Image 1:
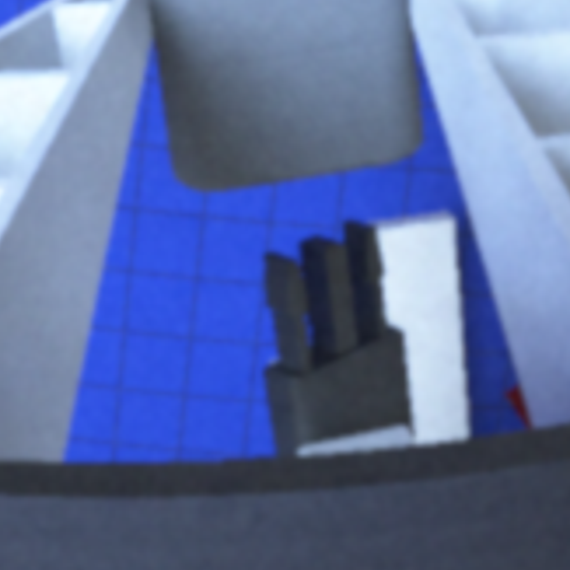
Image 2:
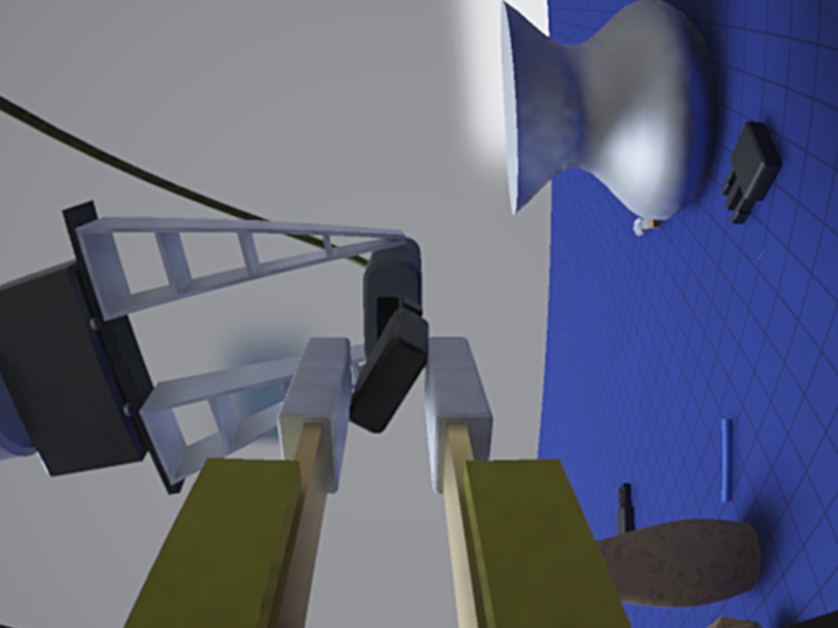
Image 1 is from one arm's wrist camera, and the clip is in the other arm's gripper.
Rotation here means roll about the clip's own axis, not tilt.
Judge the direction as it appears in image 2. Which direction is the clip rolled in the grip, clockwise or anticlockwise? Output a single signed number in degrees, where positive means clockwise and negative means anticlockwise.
+29
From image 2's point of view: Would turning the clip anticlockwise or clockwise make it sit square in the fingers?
Anticlockwise
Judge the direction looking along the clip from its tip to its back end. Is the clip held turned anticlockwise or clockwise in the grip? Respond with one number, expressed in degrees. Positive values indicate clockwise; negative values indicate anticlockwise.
-29
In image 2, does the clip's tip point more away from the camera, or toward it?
Away
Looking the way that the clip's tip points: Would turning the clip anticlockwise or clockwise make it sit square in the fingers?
Anticlockwise
